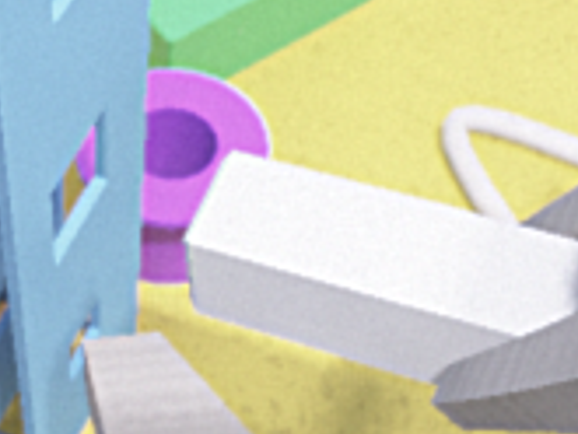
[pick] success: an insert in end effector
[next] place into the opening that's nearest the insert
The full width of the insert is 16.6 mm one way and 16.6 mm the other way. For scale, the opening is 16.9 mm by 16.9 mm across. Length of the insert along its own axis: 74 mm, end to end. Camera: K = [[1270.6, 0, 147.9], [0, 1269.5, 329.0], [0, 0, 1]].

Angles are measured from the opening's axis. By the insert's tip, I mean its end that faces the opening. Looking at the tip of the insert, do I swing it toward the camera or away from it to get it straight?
Toward
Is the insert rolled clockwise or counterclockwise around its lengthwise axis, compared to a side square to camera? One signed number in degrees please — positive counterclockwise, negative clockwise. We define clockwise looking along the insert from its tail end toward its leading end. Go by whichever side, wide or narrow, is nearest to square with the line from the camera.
-36
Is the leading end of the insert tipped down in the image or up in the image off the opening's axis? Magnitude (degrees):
5° down
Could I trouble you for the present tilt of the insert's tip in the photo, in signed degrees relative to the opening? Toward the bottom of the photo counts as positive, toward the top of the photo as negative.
+5°
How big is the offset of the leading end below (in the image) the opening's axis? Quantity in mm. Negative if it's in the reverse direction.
-0.4
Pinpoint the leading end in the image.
(206, 231)
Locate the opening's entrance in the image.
(81, 186)
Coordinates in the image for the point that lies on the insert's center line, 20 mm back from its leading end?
(342, 269)
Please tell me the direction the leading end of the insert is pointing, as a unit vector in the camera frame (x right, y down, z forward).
[-0.92, -0.28, 0.28]
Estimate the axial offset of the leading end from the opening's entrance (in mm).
19.6
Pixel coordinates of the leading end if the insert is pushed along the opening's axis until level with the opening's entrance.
(81, 183)
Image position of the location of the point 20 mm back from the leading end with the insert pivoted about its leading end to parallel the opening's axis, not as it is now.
(339, 283)
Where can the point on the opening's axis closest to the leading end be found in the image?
(206, 234)
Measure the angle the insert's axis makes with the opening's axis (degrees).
7
